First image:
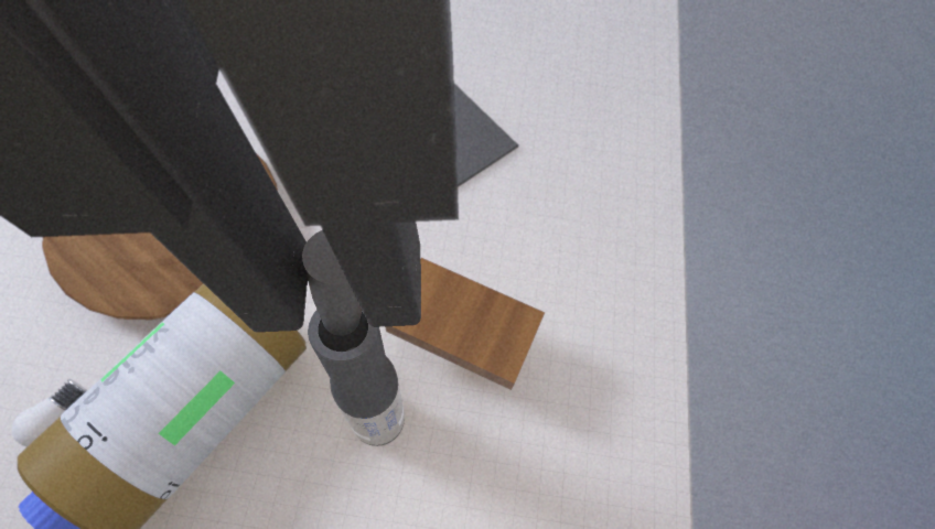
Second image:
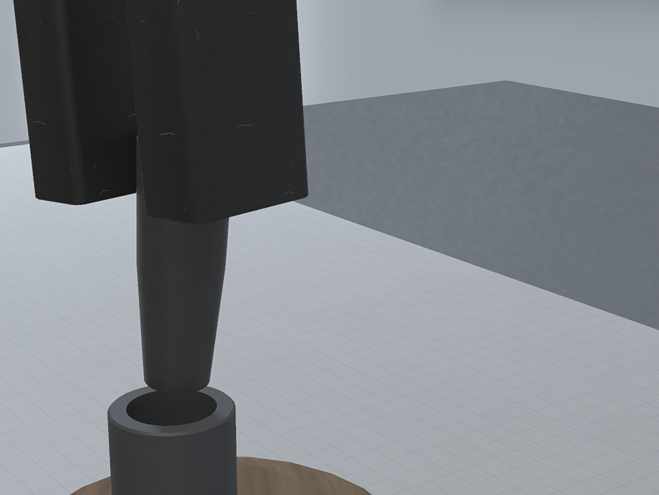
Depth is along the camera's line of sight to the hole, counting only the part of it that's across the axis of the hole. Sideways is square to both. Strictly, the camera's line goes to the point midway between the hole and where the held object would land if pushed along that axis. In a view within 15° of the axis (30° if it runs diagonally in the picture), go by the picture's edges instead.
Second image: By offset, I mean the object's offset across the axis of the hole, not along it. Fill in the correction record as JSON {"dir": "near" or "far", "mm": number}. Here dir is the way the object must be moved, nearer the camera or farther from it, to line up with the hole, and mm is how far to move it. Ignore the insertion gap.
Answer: {"dir": "near", "mm": 0.9}

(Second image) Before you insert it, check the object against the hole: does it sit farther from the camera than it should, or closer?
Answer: Farther

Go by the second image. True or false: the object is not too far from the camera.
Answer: False

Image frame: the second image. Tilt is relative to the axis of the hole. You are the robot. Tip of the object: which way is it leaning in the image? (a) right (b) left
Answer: b

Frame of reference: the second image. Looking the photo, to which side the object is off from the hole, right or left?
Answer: Right

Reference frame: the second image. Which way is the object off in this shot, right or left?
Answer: It's off to the right.

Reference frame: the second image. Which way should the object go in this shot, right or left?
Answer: It should go left.

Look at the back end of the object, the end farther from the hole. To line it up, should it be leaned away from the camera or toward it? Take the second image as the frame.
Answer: Away
